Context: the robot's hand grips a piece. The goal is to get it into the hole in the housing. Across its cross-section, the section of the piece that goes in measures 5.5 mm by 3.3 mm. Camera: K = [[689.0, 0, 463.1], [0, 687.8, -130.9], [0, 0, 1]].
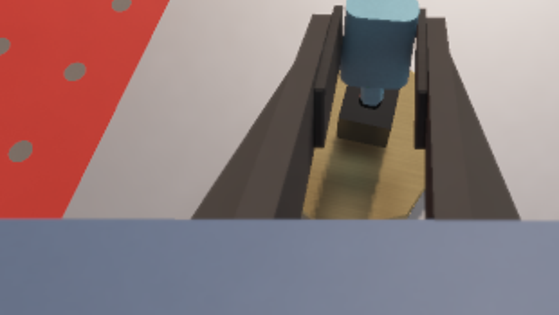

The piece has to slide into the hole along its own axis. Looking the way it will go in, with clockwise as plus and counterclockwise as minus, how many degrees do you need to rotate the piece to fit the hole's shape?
+8°
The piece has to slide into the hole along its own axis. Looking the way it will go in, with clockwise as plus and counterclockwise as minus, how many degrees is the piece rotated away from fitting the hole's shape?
-8°
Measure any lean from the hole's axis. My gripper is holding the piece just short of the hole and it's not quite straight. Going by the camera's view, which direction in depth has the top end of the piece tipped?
Away from the camera
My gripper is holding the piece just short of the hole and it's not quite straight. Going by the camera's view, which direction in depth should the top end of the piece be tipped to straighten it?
Toward the camera
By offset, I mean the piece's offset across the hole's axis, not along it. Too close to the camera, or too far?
Too close.
